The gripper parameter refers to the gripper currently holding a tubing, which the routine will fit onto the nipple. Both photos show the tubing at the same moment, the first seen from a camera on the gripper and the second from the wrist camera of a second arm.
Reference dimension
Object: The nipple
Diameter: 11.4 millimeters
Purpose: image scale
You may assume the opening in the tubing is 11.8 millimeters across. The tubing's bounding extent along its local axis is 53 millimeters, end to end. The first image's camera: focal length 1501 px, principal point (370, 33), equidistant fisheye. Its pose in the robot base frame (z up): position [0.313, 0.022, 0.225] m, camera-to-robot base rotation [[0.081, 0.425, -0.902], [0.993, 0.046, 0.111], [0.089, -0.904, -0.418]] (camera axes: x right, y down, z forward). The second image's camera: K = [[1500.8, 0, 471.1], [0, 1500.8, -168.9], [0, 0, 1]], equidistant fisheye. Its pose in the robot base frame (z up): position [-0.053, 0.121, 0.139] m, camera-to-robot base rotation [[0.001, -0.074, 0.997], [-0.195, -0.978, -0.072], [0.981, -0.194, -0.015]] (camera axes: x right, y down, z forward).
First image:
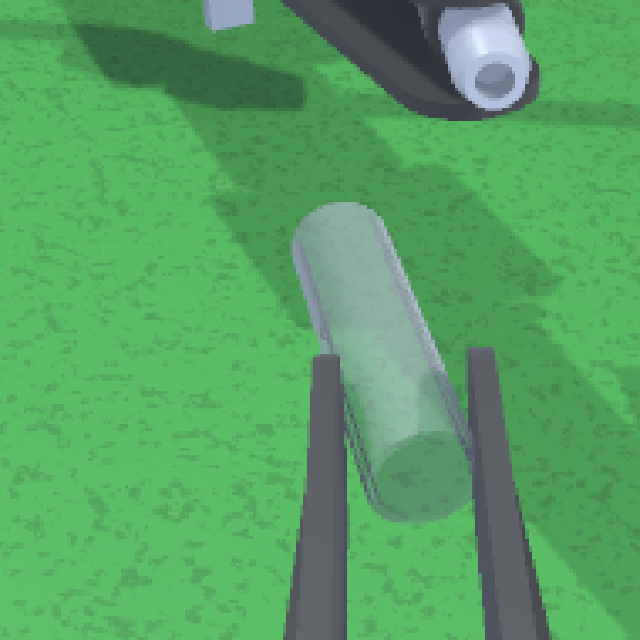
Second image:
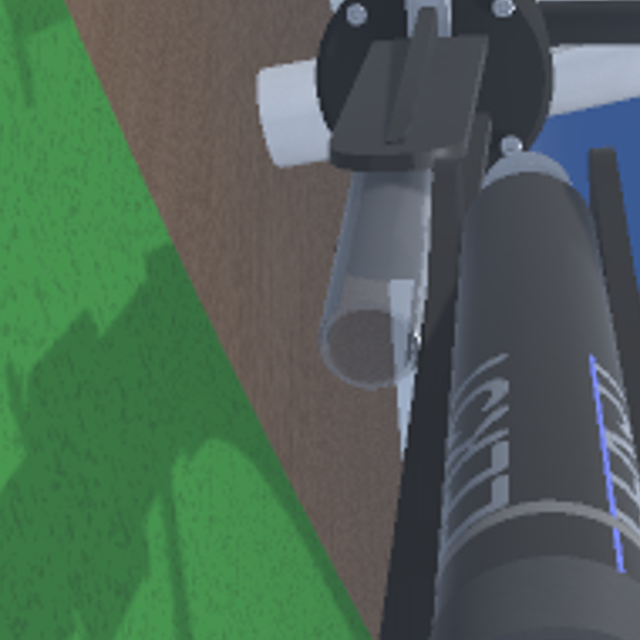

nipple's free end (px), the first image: (495, 81)
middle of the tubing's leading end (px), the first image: (339, 242)
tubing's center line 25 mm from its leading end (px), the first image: (375, 342)
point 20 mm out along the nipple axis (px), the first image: (520, 150)
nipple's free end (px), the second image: (525, 184)
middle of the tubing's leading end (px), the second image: (368, 346)
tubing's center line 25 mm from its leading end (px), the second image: (381, 261)
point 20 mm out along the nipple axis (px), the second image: (523, 140)
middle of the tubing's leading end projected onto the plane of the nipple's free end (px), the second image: (366, 356)
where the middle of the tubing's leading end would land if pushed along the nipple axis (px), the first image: (337, 231)

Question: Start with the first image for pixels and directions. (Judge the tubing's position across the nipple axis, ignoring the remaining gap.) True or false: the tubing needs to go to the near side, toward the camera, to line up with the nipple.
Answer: True

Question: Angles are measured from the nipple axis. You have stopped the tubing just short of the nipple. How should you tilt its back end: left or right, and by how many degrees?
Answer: Left, 7°

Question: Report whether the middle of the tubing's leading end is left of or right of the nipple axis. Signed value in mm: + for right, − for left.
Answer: -26.4

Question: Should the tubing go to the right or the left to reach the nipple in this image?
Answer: The right

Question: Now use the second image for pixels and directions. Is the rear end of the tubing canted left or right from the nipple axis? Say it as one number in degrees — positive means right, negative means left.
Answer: -1
